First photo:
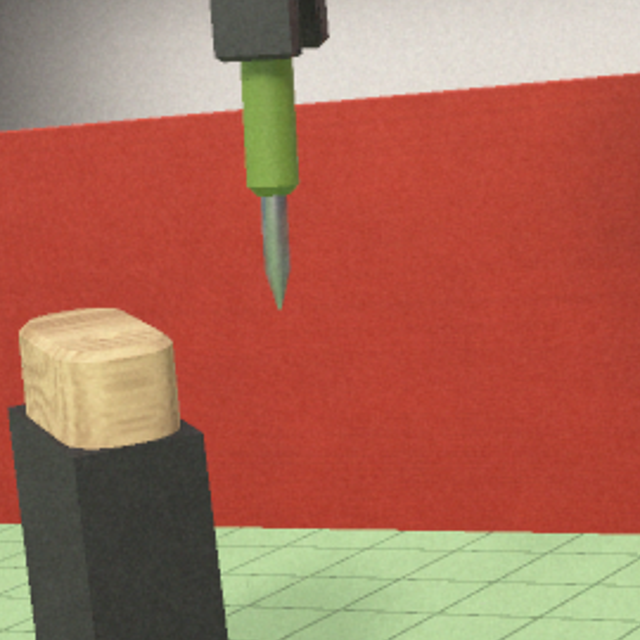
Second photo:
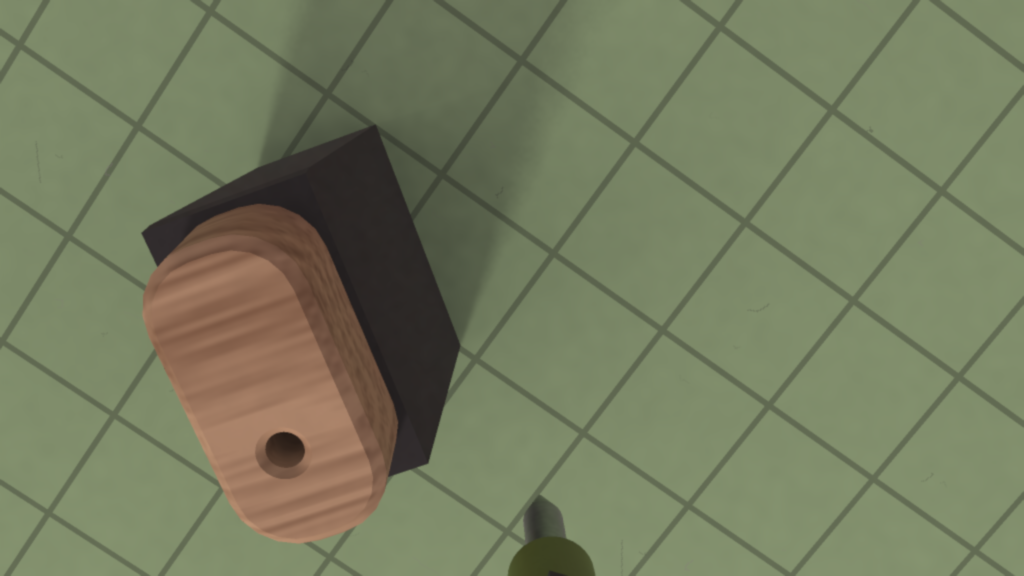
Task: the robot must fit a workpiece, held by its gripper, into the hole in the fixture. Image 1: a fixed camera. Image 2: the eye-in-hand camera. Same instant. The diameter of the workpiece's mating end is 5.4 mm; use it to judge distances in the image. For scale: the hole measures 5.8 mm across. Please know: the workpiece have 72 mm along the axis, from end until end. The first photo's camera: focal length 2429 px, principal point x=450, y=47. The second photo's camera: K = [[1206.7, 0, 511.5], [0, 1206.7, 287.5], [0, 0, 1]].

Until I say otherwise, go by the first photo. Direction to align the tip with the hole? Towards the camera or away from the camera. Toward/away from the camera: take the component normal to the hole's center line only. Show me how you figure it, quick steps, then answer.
The first photo: tip at x=279, y=309, hole at x=101, y=336
The second photo: tip at x=539, y=497, hole at x=283, y=453
Let g be the gap along the axis, d the offset away from the first photo's camera, and s the offset to the right in the first photo
s ≈ 36.6 mm
In the first photo it looks 1.4 mm out along the axis: 0.98 g + 0.21 d - 0.01 s = 1.4
In the second photo it looks -7.4 mm out along the axis: 0.46 g - 0.8 d - 0.39 s = -7.4
Solving: g = 3.2 mm, d = -6.7 mm
Answer: Away

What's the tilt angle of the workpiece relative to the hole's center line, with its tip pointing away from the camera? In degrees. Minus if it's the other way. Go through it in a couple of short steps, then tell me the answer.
If it were straight, the workpiece would be seen about 78° from end-on
It's seen about 83° from end-on
Its tail end leans 83 - 78 = 5° away from the camera, so its tip points towards the camera
Answer: -5

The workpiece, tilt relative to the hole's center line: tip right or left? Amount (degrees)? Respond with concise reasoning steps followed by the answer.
Tip at x=279, y=309
50 mm back along its center line: x=266, y=64
If it were straight, that would be at x=258, y=66
The difference has a component of 9.7 px right
At about 4.94 px/mm, that's 9.7 / 4.94 = 2.0 mm
Its tail end leans asin(2.0 / 50) = 2° that way, so its tip points left
Answer: 2 deg left
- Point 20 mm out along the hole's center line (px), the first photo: x=92, y=240
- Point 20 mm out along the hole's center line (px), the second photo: x=255, y=521
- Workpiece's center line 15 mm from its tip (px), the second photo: x=546, y=541
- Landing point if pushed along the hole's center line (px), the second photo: x=539, y=487
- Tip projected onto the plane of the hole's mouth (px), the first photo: x=281, y=324

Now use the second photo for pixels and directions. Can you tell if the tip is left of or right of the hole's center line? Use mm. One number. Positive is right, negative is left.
37.2

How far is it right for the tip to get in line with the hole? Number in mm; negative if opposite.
-37.2
